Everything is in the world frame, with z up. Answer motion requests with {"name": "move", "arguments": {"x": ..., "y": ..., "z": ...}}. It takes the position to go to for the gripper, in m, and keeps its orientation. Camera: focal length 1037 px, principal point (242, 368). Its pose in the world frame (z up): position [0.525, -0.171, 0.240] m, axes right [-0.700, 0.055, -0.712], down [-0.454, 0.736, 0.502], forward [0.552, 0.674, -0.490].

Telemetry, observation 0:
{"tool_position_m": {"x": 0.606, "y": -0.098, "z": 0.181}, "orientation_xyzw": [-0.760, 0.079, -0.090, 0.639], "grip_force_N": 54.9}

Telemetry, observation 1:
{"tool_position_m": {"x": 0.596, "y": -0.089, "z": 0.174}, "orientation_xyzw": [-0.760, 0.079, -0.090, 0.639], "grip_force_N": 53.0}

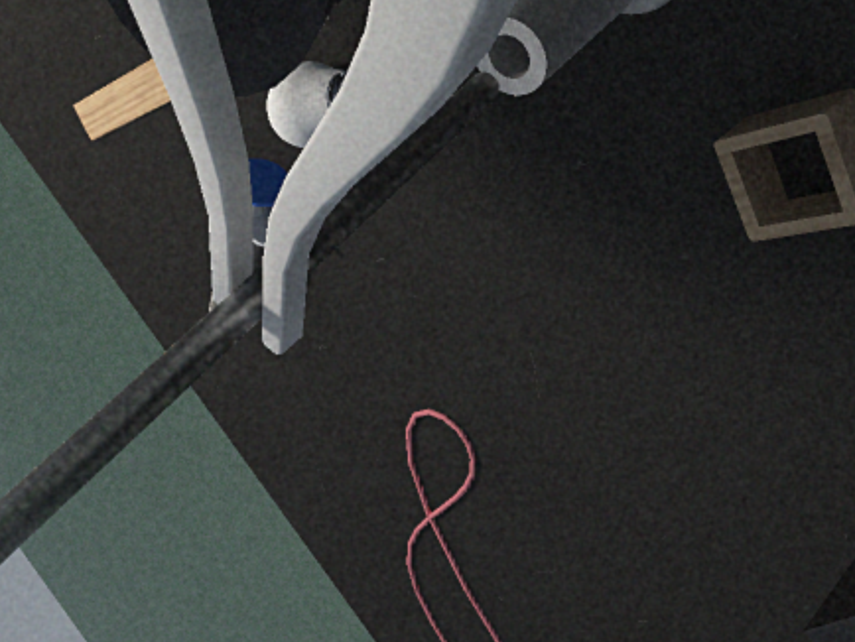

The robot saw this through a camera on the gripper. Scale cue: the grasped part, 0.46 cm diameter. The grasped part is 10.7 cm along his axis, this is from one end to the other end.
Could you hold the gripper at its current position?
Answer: {"name": "move", "arguments": {"x": 0.596, "y": -0.089, "z": 0.174}}
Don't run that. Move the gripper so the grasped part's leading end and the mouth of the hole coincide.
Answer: {"name": "move", "arguments": {"x": 0.598, "y": -0.090, "z": 0.166}}
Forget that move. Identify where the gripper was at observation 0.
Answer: {"x": 0.606, "y": -0.098, "z": 0.181}
